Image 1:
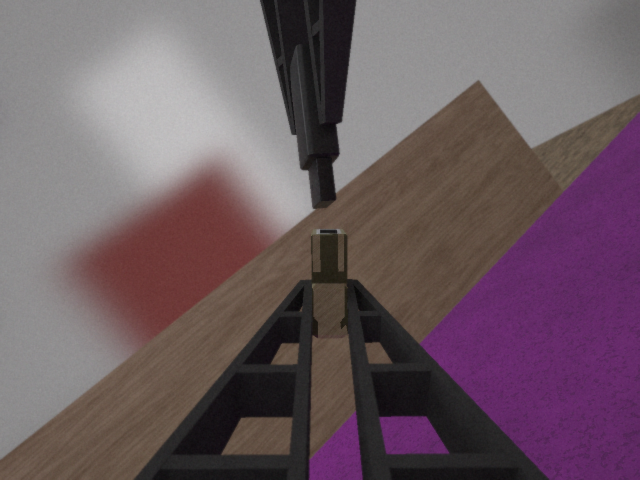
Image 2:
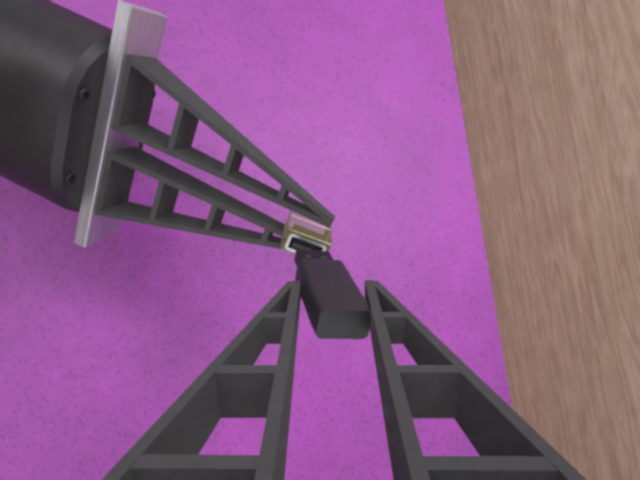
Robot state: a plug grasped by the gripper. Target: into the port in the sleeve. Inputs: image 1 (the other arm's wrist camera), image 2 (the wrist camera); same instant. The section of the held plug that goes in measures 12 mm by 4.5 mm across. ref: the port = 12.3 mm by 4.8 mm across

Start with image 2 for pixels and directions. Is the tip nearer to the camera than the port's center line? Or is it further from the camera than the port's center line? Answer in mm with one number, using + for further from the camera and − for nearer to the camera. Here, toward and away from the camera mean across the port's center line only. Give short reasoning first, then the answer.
Image 2: tip at (311, 255), port at (305, 247)
Image 1: tip at (324, 204), port at (328, 231)
Let g be the gap along the axis, d the offset away from image 2's camera, and s the offset to the right in image 2
s ≈ 2.3 mm
In image 2 it looks 2.7 mm out along the axis: 0.42 g + 0.91 d - 0.02 s = 2.7
In image 1 it looks 7.5 mm out along the axis: 1.0 g + 0.03 d + 0.09 s = 7.5
Solving: g = 7.3 mm, d = -0.4 mm
Answer: -0.4

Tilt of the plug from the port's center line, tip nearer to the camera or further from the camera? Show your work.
Tip at (311, 255)
30 mm back along its center line: (332, 299)
If it were straight, that would be at (309, 301)
The difference has a component of 2.9 px nearer to the camera
At about 2.99 px/mm, that's 2.9 / 2.99 = 1.0 mm
Its tail end leans asin(1.0 / 30) = 2° that way, so its tip points further from the camera
Answer: Further

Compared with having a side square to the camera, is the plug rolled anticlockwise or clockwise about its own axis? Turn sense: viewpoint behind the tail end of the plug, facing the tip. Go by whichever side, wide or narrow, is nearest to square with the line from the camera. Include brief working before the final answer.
Across its tip, its midline runs from (294, 254) to (328, 256)
Square to the camera, that would run from (296, 263) to (327, 248)
So it's rolled about 32° clockwise
Answer: Clockwise

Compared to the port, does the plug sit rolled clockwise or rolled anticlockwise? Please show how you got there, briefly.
Across its tip, its midline runs from (294, 254) to (328, 256)
Matched to the port, that would run from (295, 251) to (327, 260)
So it's rolled about 13° anticlockwise
Answer: Anticlockwise

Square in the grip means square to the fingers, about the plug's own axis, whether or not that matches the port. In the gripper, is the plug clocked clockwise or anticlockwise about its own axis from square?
Clockwise

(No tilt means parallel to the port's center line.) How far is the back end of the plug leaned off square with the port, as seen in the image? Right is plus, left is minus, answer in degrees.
13°

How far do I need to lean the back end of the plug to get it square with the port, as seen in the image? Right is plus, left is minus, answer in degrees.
-13°

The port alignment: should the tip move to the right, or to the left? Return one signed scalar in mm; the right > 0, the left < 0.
-2.3

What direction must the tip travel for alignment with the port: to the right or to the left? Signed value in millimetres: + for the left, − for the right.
2.3
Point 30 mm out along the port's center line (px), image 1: (327, 121)
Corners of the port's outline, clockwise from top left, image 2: (292, 236), (323, 247), (318, 258), (287, 247)
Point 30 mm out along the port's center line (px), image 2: (302, 289)
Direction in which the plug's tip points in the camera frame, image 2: [-0.20, -0.39, 0.90]
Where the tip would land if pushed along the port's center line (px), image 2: (312, 246)
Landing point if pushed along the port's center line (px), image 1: (324, 230)

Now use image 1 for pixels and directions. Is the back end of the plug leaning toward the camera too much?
No

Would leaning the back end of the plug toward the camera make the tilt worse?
No
